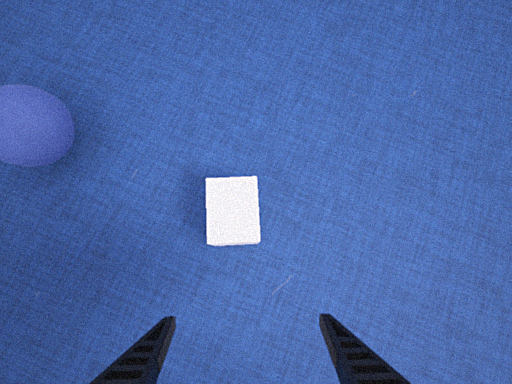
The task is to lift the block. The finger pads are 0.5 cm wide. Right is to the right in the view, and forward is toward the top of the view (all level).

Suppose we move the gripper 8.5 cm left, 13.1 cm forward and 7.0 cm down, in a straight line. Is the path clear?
Yes

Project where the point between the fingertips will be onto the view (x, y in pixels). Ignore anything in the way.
(133, 109)

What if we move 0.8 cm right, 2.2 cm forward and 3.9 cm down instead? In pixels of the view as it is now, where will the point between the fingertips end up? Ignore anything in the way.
(261, 263)

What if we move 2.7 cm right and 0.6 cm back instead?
(311, 335)

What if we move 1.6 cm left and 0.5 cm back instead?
(208, 332)

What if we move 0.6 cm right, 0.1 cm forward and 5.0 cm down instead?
(258, 299)

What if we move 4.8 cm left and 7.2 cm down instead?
(173, 296)

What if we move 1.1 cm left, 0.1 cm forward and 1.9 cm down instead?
(224, 309)

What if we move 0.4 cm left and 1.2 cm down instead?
(239, 314)
